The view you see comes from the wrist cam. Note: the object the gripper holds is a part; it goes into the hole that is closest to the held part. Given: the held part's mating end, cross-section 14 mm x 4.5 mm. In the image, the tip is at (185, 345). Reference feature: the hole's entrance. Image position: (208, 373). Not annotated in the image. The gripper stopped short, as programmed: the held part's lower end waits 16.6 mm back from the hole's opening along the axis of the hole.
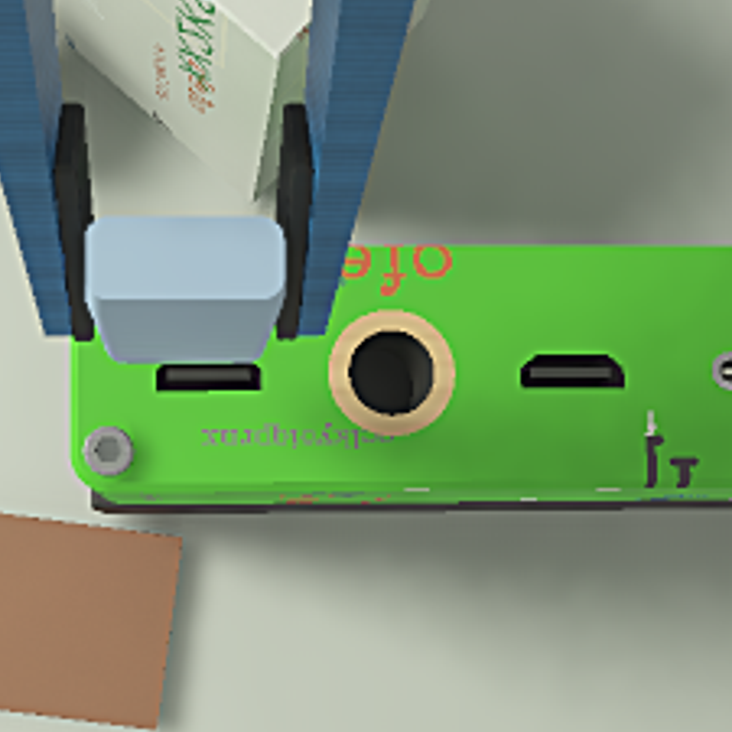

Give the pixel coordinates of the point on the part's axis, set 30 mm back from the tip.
(185, 282)
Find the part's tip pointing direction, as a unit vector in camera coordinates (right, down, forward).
[-0.03, 0.09, 1.00]
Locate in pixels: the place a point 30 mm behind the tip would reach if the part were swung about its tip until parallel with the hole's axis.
(184, 282)
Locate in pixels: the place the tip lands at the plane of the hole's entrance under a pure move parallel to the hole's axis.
(185, 369)
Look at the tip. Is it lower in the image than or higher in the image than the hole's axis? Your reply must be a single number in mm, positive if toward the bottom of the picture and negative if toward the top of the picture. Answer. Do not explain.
-0.6
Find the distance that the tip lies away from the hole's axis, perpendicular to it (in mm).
3.2 mm
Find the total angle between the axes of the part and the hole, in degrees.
0°
